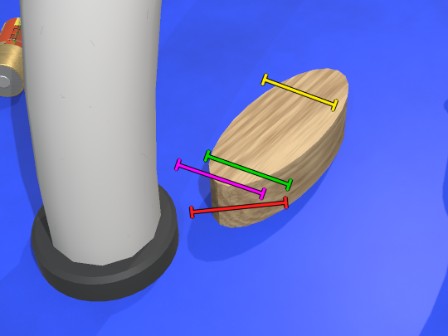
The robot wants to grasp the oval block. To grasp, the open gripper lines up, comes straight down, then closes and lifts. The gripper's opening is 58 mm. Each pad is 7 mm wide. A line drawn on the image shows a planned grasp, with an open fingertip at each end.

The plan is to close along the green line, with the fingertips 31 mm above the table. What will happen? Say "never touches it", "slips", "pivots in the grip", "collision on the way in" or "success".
success
